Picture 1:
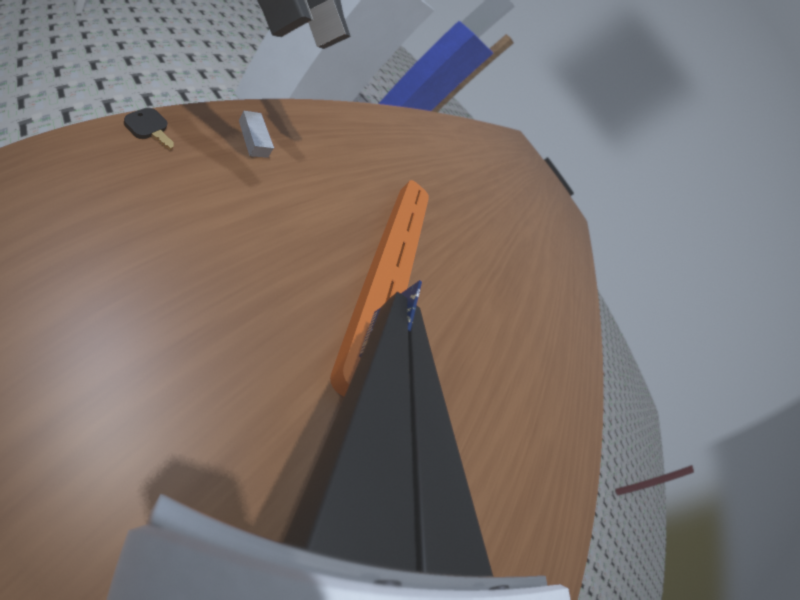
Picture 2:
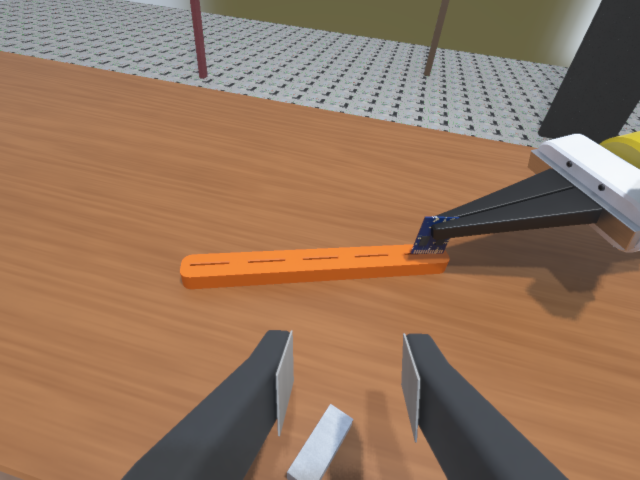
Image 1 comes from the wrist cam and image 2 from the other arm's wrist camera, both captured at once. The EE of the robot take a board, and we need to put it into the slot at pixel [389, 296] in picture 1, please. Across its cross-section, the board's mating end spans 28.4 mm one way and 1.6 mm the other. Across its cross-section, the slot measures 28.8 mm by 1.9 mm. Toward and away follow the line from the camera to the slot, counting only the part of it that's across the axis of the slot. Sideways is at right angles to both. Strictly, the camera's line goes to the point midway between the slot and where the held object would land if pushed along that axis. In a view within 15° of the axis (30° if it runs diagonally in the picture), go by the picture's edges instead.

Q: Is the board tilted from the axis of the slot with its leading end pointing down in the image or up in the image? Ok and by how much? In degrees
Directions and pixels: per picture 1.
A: Up, 1°

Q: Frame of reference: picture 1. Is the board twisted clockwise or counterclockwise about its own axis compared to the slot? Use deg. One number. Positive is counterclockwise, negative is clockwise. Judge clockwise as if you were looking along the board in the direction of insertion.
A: 0

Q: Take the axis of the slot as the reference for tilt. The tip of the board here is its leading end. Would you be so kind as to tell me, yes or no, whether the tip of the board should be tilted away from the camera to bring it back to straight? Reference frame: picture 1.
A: No

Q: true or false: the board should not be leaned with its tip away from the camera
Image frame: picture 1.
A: true

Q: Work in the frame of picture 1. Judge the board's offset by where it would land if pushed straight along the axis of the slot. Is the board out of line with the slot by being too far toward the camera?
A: Yes

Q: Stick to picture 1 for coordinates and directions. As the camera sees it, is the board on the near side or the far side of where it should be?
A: the near side

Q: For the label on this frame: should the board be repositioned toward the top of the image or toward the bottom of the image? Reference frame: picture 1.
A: Top

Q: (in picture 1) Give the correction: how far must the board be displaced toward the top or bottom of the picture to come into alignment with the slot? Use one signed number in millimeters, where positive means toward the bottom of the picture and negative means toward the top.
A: -10 mm
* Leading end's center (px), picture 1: x=367, y=334
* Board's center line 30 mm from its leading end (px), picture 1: x=405, y=310
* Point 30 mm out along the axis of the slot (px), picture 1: x=422, y=271
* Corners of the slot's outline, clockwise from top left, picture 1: x=392, y=279, x=394, y=281, x=385, y=314, x=383, y=312
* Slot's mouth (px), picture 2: x=371, y=255
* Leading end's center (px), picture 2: x=426, y=253
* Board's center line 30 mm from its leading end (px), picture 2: x=439, y=224
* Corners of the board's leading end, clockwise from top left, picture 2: x=410, y=252, x=442, y=252, x=442, y=253, x=411, y=253
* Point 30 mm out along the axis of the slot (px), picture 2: x=378, y=227
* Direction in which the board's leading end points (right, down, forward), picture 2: [-0.14, 0.76, 0.63]
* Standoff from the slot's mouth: 10 mm
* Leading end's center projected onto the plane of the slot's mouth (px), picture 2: x=423, y=261
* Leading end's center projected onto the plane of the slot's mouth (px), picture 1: x=356, y=341
